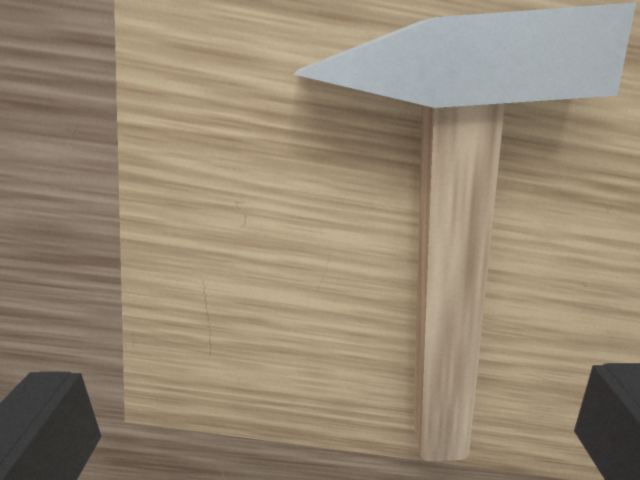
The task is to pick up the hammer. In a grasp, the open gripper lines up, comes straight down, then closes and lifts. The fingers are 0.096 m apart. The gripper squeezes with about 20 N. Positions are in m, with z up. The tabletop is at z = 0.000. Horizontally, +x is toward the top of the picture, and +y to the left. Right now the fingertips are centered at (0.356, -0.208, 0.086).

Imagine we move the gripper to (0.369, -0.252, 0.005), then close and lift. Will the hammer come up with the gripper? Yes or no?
Yes

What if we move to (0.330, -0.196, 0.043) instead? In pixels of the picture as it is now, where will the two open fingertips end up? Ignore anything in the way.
(142, 363) and (450, 358)

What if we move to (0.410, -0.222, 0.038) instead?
(199, 94) and (592, 82)

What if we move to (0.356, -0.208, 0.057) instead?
(146, 320) and (521, 314)
